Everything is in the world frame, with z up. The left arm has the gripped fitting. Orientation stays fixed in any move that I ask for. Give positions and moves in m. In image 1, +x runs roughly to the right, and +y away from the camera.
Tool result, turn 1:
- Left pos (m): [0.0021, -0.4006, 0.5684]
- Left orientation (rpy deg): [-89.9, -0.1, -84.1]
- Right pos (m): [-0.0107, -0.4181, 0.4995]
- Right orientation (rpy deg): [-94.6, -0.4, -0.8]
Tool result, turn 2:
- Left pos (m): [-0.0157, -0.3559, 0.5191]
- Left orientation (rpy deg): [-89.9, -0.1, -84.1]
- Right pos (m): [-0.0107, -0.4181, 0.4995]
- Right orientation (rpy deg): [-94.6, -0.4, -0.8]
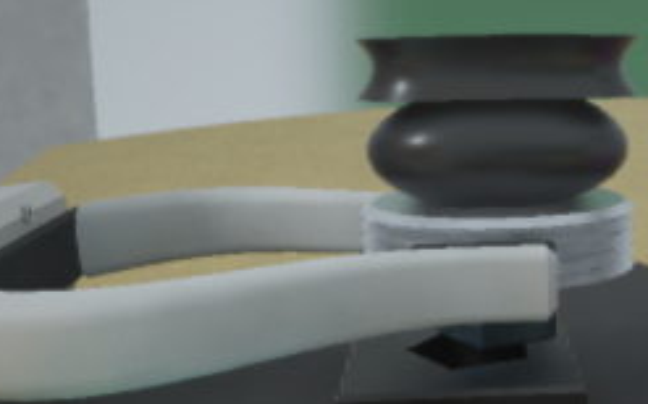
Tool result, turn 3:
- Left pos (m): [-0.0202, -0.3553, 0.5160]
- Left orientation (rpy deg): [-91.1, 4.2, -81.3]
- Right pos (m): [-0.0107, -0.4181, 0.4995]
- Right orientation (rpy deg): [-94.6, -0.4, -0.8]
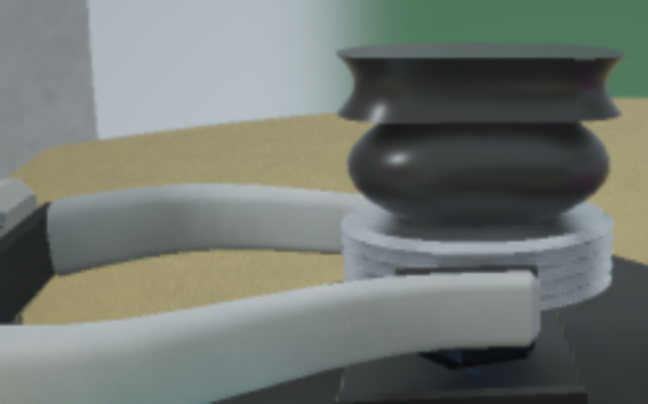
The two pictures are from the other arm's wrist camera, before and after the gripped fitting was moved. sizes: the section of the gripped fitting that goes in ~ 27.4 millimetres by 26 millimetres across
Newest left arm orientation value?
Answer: [-91.1, 4.2, -81.3]
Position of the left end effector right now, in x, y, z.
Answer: [-0.0202, -0.3553, 0.5160]
